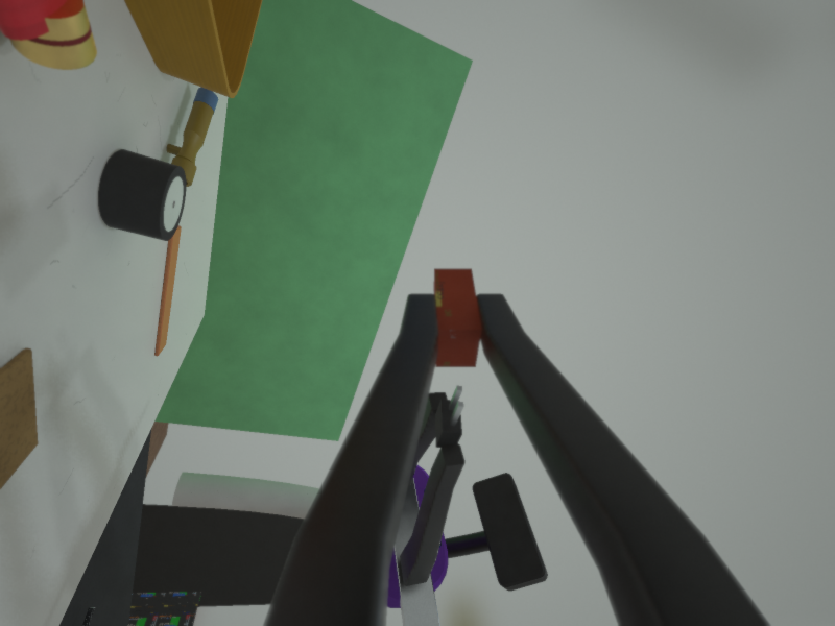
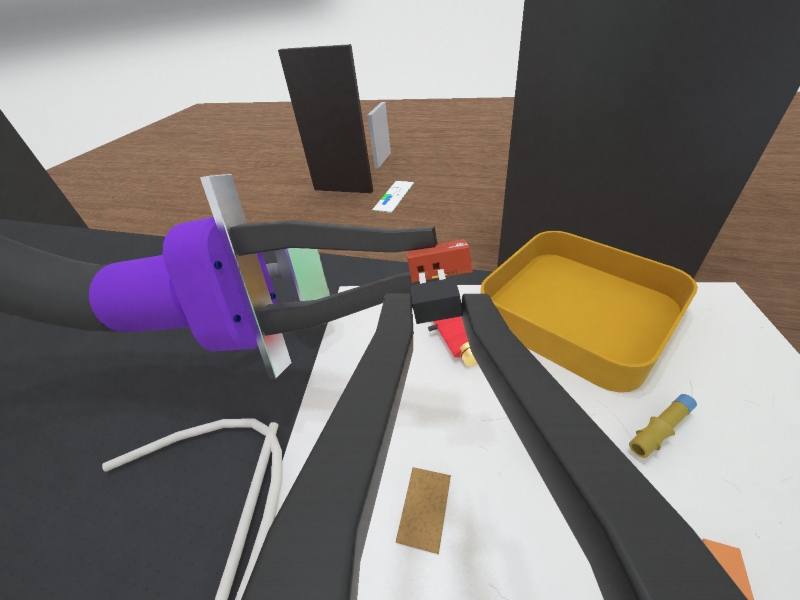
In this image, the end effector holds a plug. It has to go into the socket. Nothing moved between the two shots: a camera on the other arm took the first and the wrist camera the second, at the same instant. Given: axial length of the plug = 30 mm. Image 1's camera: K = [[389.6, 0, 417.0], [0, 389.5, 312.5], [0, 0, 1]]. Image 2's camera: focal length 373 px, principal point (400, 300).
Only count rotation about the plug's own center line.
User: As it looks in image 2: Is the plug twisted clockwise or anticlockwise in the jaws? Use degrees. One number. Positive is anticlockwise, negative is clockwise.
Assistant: +12
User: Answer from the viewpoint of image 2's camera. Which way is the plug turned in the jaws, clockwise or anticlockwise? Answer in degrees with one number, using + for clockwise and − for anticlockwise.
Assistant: -12
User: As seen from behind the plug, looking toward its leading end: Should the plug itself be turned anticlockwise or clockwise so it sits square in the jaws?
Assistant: Clockwise
